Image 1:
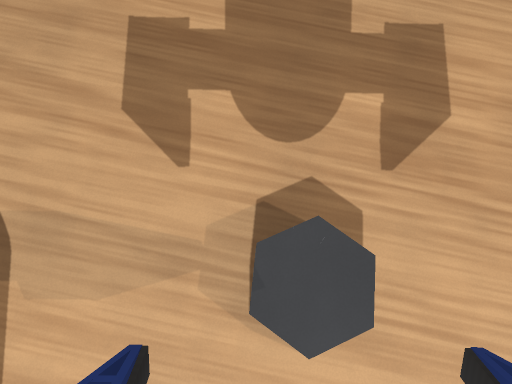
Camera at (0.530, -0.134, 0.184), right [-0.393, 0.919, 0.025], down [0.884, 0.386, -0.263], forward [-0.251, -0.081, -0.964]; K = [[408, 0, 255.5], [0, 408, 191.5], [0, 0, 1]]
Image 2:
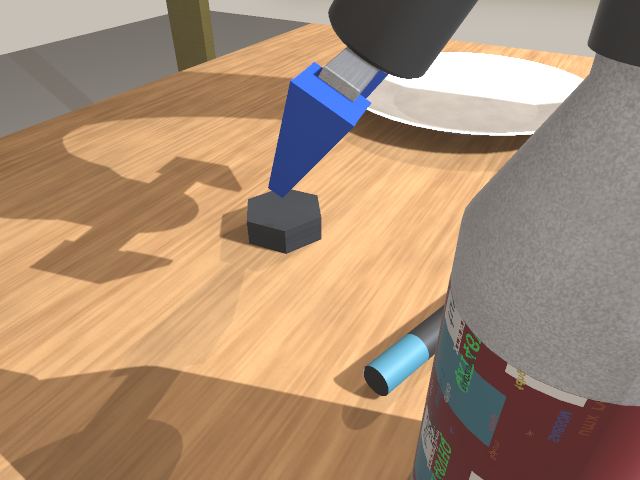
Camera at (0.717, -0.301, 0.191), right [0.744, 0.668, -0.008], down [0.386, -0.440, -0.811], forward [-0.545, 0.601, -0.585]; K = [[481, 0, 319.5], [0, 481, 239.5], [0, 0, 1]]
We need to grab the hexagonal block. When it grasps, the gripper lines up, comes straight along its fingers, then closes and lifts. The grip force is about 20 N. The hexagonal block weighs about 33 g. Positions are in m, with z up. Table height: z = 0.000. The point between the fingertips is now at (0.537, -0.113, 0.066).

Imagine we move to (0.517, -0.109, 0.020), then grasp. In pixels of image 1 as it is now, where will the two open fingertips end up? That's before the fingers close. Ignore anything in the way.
(208, 296) and (425, 298)

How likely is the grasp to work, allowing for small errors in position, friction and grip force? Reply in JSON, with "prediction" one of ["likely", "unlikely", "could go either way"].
{"prediction": "unlikely"}
